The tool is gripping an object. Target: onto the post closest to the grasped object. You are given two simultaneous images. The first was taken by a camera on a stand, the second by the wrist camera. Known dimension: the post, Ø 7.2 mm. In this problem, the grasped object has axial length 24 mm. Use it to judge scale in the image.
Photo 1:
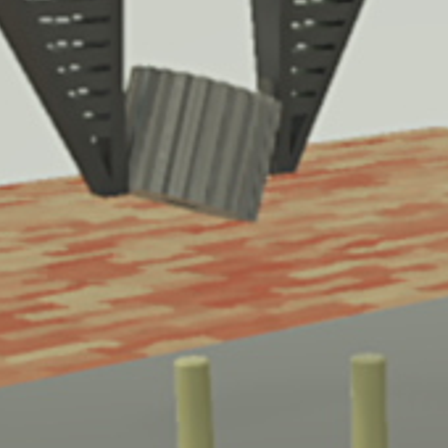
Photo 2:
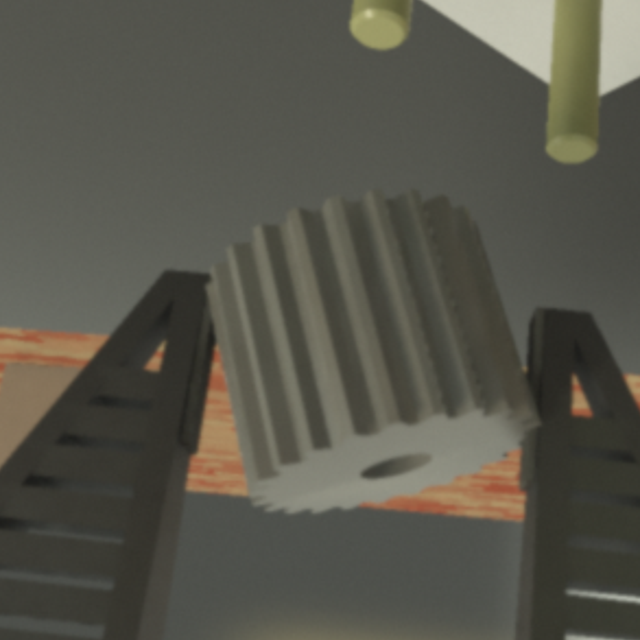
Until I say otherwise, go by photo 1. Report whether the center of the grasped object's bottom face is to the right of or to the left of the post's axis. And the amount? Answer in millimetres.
0.7 mm left
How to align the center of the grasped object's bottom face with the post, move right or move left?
right
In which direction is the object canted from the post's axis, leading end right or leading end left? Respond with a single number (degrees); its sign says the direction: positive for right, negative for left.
-15
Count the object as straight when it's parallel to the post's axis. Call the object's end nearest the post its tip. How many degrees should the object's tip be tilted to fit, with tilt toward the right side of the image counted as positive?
15°
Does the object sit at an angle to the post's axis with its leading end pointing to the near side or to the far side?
near side
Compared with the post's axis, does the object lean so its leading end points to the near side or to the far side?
near side
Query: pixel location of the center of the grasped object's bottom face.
[181, 203]
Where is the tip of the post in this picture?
[191, 359]
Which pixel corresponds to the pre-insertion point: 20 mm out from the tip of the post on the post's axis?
[187, 261]
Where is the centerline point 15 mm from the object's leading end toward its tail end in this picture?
[197, 129]
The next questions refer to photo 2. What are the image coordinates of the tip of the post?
[379, 33]
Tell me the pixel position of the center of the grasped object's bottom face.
[344, 266]
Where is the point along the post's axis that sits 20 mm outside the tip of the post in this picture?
[361, 177]
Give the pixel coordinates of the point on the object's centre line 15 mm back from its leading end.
[376, 390]
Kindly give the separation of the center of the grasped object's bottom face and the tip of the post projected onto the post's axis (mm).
31.5
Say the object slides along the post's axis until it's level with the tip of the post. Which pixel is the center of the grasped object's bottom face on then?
[373, 31]
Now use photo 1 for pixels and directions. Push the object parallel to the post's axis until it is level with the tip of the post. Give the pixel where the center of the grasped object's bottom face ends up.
[188, 359]
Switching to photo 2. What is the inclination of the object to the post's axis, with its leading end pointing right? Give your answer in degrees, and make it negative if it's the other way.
-20
